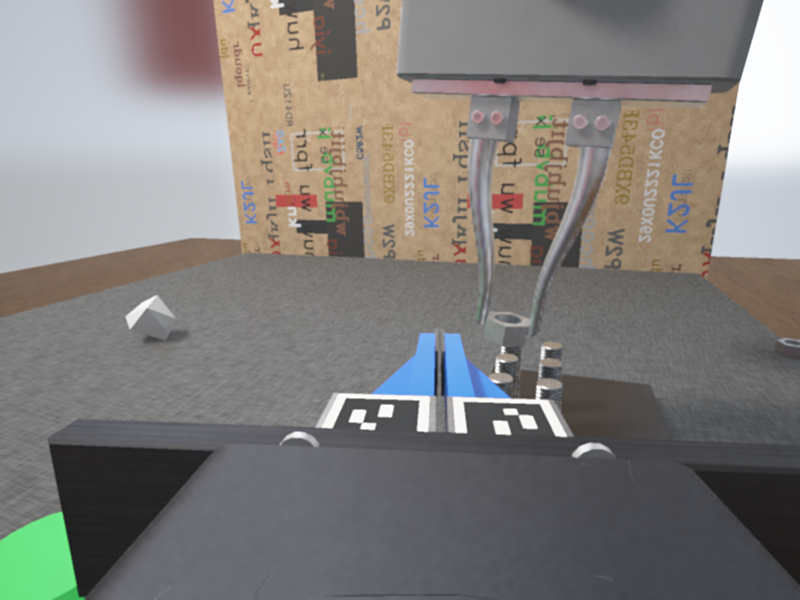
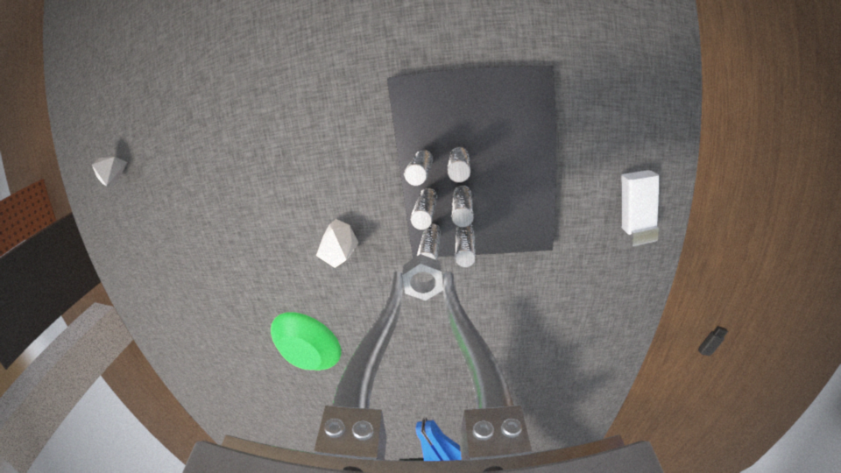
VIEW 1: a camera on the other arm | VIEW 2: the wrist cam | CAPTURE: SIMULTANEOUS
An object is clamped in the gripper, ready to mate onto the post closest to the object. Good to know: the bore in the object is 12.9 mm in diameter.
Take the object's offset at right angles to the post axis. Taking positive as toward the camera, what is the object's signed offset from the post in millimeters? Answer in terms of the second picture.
+4.2 mm
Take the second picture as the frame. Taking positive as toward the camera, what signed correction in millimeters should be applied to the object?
-4.2 mm
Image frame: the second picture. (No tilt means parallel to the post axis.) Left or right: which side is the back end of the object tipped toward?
Right
